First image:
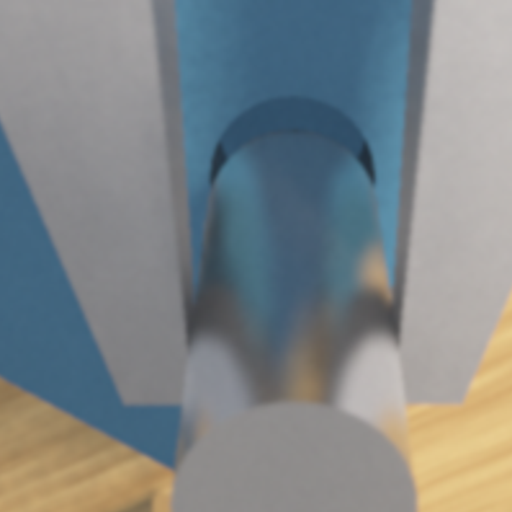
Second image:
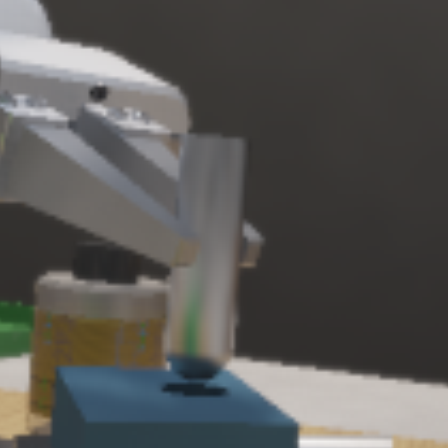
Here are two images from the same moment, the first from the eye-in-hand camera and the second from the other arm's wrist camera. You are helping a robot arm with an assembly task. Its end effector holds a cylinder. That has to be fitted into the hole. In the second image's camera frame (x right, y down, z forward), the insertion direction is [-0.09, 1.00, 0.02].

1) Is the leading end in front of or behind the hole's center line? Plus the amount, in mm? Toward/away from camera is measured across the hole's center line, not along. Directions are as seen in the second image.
in front, 0.1 mm
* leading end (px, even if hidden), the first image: [292, 188]
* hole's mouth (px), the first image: [292, 178]
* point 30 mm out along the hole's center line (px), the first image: [292, 319]
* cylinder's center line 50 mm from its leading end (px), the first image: [294, 473]
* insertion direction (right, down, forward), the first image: [0.00, -0.57, 0.82]
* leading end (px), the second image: [196, 380]
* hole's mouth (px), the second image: [194, 389]
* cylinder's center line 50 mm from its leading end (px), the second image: [214, 156]
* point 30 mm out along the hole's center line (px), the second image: [206, 255]
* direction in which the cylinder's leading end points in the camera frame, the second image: [-0.09, 1.00, 0.02]
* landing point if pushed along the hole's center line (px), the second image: [195, 389]
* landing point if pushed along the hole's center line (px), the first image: [292, 180]
